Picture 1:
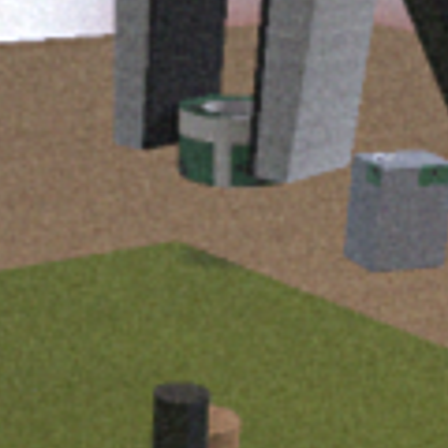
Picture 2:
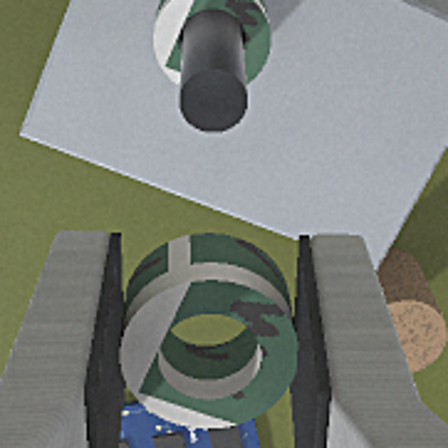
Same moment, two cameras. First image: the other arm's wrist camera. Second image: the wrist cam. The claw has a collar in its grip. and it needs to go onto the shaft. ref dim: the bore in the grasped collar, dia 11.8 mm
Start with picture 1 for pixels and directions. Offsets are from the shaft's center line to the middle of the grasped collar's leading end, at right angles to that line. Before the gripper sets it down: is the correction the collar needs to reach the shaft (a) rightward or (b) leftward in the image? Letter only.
b
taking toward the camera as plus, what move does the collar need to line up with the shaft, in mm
+9.4 mm
